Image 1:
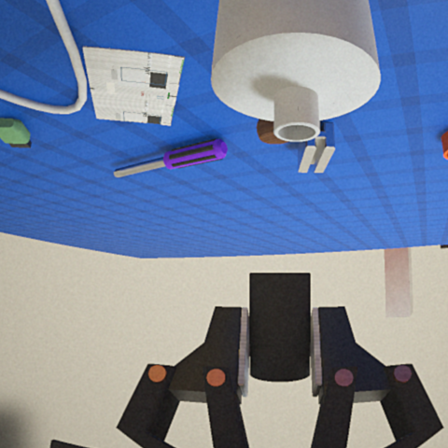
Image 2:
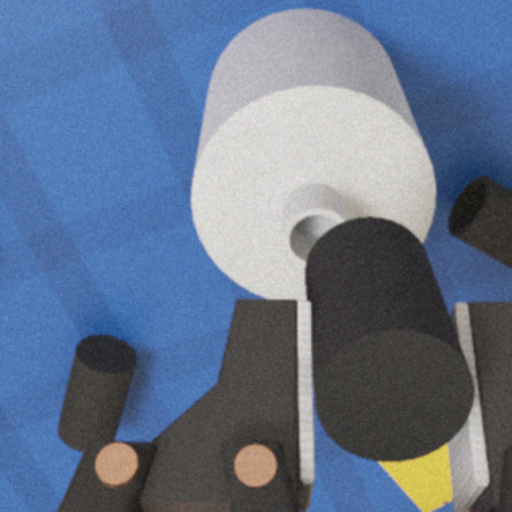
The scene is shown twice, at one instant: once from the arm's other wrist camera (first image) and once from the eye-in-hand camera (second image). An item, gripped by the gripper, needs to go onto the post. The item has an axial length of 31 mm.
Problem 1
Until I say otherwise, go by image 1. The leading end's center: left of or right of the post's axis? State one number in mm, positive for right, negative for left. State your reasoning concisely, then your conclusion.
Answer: Leading end at [280, 272], post at [296, 132]
Gap along the axis ≈ 37.1 mm
Pushed straight on, it lands at [279, 152]
Its miss has a component of 17.1 px left
Scale that way ≈ 3.39 px/mm
Offset = 17.1 / 3.39 = 5.0 mm
Final answer: -5.0
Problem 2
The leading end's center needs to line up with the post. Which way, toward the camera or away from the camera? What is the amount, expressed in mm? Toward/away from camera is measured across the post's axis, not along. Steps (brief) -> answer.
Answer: Image 1: leading end at [280, 272], post at [296, 132]
Image 2: leading end at [366, 272], post at [316, 239]
Let g be the gap along the axis, d the offset away from image 1's camera, and s the offset to the right in image 1
s ≈ -5.0 mm
In image 1 it looks 39.9 mm out along the axis: 0.91 g + 0.41 d + 0.01 s = 39.9
In image 2 it looks 5.5 mm out along the axis: 0.48 g - 0.87 d - 0.09 s = 5.5
Solving: g = 37.3 mm, d = 14.8 mm
Final answer: toward, 14.8 mm
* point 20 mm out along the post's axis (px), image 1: [297, 203]
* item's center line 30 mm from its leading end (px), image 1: [280, 372]
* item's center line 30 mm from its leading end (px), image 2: [393, 396]
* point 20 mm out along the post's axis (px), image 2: [322, 296]
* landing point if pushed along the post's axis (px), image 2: [346, 166]
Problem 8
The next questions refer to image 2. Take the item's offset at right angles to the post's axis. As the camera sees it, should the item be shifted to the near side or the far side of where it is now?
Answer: the far side
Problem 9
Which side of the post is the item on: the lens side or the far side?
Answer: the lens side
